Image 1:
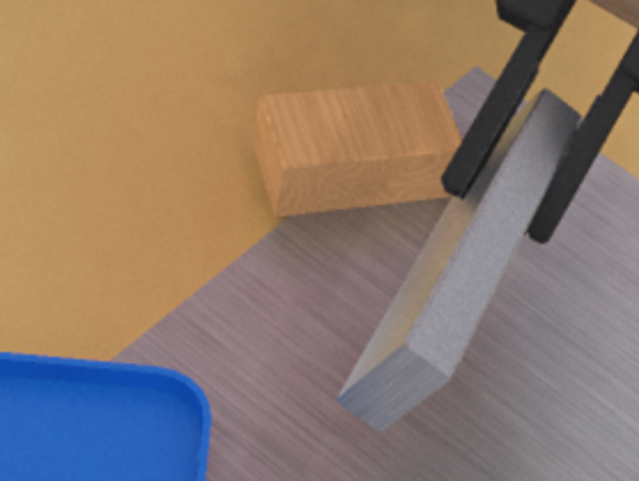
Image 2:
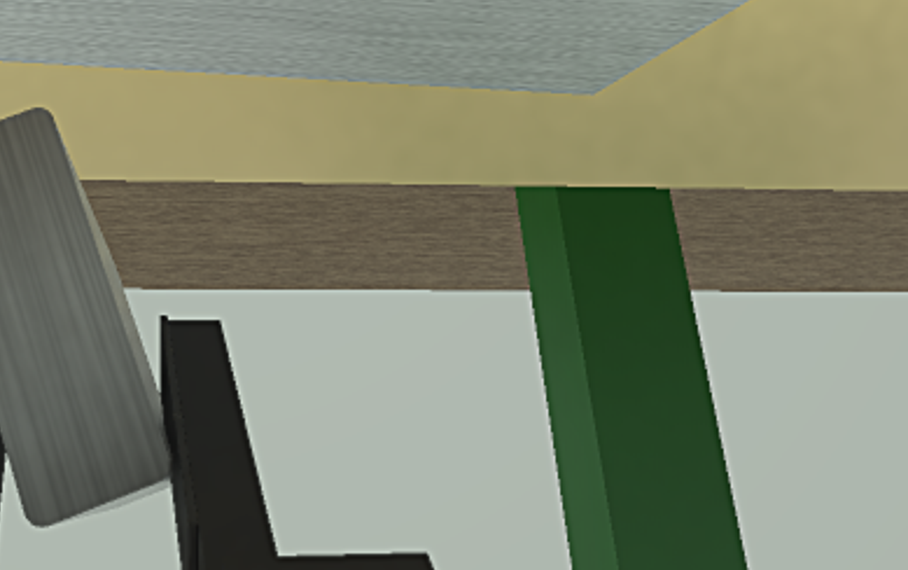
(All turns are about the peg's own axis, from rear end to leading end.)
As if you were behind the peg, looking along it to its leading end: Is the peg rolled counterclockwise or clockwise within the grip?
counterclockwise

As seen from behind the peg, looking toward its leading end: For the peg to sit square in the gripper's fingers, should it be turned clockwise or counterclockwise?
clockwise

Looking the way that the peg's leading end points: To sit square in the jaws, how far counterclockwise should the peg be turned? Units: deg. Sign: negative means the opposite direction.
-19
